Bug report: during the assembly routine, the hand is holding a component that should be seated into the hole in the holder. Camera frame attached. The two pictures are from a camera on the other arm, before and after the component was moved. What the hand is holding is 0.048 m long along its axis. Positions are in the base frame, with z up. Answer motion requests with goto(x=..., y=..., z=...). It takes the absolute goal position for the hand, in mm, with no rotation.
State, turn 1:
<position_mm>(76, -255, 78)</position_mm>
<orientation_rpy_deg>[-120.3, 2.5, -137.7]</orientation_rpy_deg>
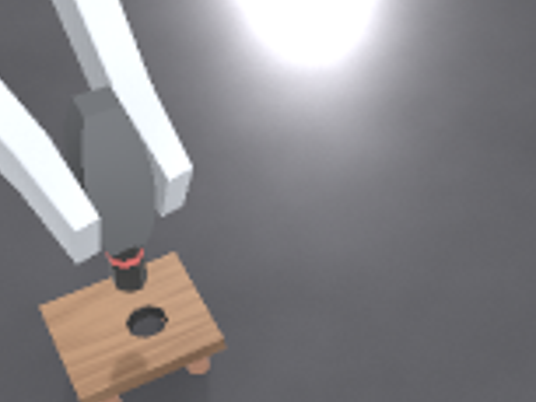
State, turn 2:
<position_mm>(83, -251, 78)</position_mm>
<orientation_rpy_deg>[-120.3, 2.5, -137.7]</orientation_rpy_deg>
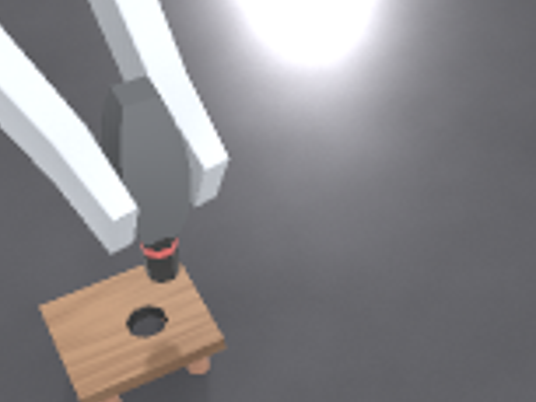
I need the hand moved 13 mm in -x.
goto(x=70, y=-251, z=78)
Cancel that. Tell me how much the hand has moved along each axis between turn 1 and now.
(7, 4, 0)
